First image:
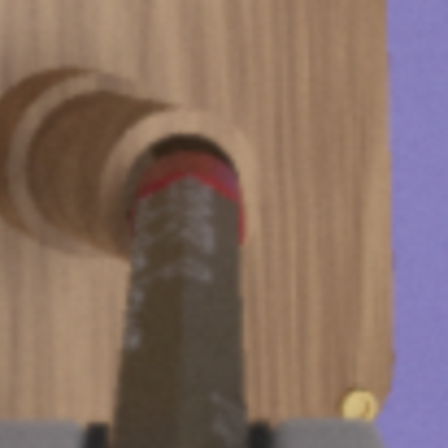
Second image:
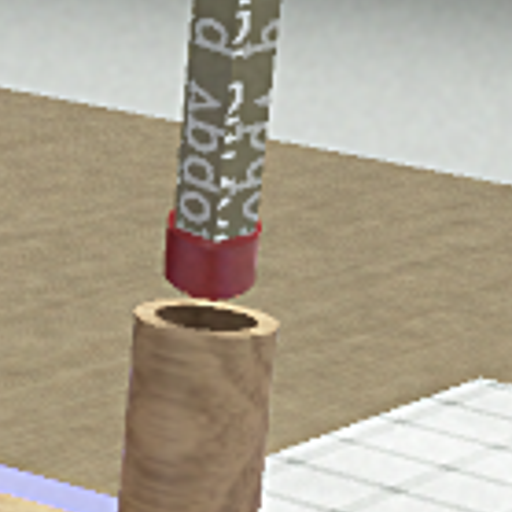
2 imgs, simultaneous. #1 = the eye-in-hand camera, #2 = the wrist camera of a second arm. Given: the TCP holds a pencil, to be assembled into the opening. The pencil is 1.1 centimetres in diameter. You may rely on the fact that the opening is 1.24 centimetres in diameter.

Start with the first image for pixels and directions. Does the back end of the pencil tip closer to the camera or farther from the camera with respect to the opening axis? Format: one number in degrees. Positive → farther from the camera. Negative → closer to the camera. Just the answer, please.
-14

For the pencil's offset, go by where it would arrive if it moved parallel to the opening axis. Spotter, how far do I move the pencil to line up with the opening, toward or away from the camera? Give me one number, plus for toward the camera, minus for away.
-0.8 mm

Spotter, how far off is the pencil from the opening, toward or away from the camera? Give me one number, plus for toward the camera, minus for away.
+0.8 mm
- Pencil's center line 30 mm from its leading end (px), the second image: [229, 64]
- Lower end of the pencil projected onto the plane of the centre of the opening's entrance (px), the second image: [204, 319]
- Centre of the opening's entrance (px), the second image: [206, 317]
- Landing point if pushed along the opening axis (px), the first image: [173, 197]
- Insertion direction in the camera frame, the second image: [-0.05, 0.98, 0.19]
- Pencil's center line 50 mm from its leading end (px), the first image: [182, 388]

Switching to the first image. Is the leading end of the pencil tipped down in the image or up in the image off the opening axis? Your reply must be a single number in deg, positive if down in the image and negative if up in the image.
-16
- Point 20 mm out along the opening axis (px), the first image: [250, 215]
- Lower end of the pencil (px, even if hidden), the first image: [188, 202]
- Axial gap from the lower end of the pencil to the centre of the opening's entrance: 5.0 mm
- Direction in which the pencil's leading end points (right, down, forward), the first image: [-0.02, -0.20, 0.98]
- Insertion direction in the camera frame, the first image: [-0.34, -0.02, 0.94]
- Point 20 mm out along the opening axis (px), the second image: [221, 156]
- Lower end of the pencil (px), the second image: [208, 279]
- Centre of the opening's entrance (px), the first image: [182, 193]
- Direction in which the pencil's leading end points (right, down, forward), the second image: [0.02, 0.85, 0.53]
